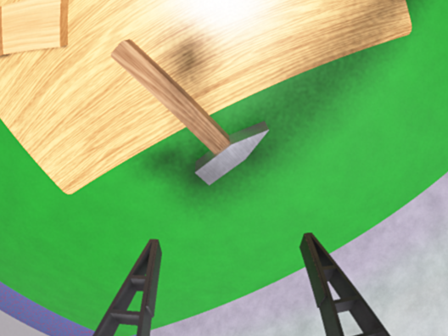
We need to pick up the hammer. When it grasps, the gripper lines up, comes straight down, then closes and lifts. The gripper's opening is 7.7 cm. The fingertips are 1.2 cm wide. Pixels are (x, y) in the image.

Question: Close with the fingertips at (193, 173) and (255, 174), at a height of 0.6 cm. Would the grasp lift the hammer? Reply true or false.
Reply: false
